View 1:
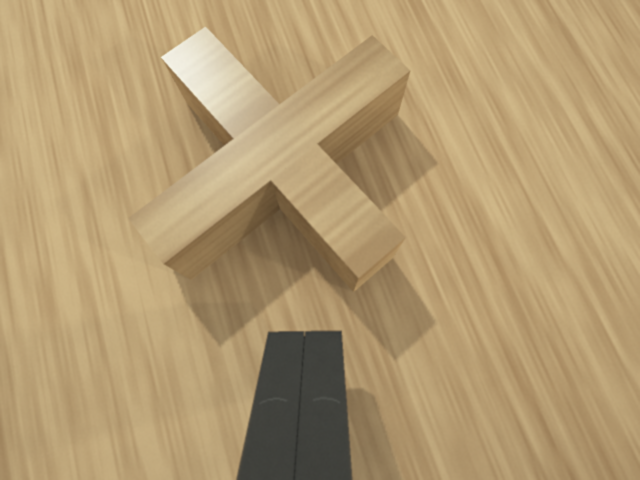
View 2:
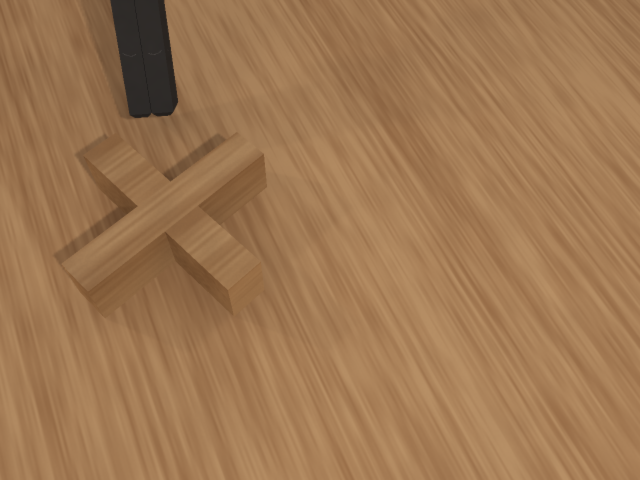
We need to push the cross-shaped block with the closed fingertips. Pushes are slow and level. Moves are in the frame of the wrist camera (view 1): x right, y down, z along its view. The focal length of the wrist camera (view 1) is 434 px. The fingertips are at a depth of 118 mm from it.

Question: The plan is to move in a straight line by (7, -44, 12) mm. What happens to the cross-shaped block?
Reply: It slides, and turns counterclockwise by about 25° (seen from above).

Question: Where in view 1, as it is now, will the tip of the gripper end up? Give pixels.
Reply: (330, 202)

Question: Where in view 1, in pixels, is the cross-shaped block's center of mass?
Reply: (279, 160)
